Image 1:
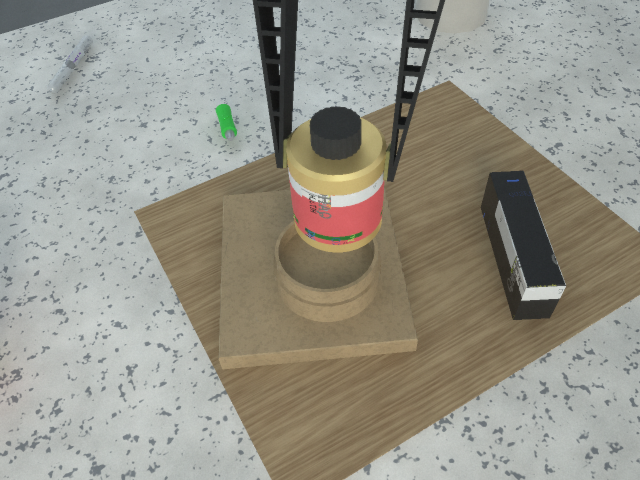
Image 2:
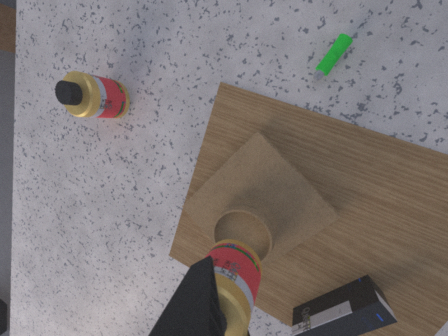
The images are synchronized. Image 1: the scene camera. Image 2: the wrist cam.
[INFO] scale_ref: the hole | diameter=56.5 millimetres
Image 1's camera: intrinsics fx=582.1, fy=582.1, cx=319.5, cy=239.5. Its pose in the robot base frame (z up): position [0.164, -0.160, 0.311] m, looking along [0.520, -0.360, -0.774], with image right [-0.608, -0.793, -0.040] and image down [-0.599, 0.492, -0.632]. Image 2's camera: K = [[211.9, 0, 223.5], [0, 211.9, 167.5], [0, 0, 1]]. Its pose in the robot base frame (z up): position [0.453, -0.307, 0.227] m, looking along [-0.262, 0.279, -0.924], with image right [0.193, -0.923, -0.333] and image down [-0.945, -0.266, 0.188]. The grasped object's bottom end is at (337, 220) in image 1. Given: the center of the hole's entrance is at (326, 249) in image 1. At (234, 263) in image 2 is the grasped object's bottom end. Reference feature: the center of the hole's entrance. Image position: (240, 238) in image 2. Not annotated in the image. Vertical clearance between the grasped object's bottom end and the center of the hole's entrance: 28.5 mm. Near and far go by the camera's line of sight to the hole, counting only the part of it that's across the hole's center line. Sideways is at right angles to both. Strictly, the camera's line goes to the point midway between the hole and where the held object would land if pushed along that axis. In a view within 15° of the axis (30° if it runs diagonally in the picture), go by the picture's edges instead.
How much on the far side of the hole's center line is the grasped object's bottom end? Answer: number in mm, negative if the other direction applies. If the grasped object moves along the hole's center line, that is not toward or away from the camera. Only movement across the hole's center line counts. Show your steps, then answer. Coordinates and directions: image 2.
Image 2: leading end at (234, 263), hole at (240, 238)
Image 1: leading end at (337, 220), hole at (326, 249)
Let g be the gap along the axis, d the offset away from image 2's camera, and s the offset to the right in image 2
s ≈ 5.2 mm
In image 2 it looks 20.2 mm out along the axis: 0.54 g + 0.84 d - 0.02 s = 20.2
In image 1 it looks 15.3 mm out along the axis: 0.62 g - 0.71 d + 0.33 s = 15.3
Solving: g = 28.6 mm, d = 5.8 mm
Answer: 5.8
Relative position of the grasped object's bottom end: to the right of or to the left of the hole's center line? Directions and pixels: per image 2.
Right
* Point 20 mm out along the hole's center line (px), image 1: (325, 226)
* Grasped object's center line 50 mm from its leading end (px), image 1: (336, 151)
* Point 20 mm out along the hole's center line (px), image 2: (234, 250)
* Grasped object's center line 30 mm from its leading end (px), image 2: (223, 288)
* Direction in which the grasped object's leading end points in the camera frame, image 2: [0.33, -0.19, 0.92]
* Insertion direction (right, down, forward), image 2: [0.33, -0.19, 0.92]
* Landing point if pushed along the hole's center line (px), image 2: (243, 246)
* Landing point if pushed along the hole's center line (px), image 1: (338, 252)
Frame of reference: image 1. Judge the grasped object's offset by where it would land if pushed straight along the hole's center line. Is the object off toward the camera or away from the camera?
toward the camera
